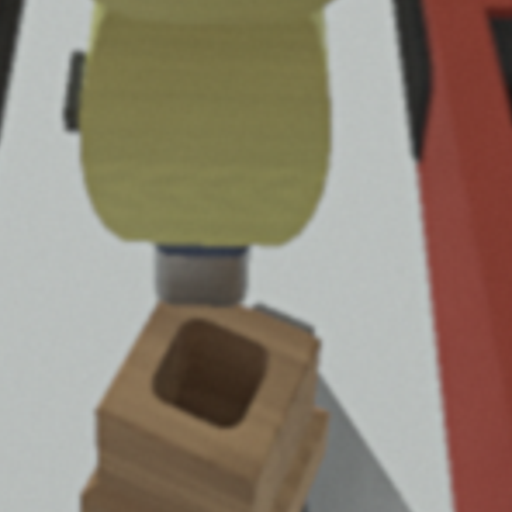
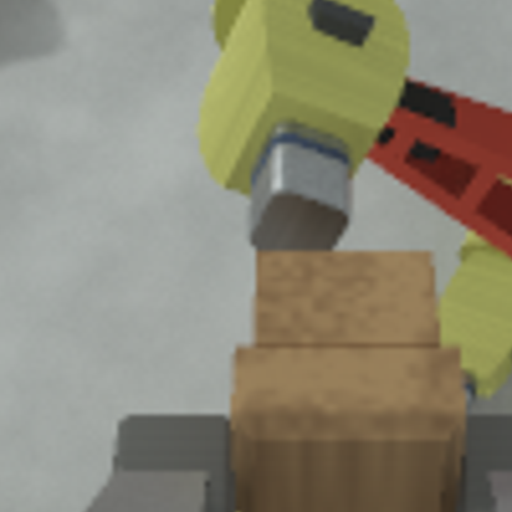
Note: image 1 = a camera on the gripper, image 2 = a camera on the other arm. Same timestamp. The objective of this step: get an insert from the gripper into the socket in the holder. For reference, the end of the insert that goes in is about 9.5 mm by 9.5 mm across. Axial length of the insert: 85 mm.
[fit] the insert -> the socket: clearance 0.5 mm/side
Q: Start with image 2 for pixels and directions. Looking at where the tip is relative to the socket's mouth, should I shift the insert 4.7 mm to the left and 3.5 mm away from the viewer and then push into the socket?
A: No. That move goes the wrong way. Roll the insert 24.4° clockwise, as seen from its back end. Shift the insert 4.7 mm to the right and 3.5 mm away from the viewer. Then push it straight in.

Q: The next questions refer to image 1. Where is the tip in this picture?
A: (201, 267)

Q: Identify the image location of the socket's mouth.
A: (211, 371)

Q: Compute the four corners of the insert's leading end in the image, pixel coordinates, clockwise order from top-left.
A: (160, 229), (245, 232), (245, 308), (155, 305)

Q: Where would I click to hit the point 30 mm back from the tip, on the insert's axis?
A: (207, 62)

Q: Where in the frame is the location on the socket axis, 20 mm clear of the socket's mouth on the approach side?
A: (215, 250)

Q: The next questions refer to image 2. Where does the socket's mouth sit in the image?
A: (343, 312)

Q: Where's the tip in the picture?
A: (299, 230)

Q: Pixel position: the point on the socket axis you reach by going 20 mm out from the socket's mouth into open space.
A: (341, 194)

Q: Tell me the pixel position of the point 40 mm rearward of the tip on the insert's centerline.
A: (302, 33)

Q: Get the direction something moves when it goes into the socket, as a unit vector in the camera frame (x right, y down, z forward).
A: [0.00, 0.68, -0.73]

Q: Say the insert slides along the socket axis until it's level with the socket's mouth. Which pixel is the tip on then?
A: (298, 287)

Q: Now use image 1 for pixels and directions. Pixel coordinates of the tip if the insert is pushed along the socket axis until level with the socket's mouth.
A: (200, 321)
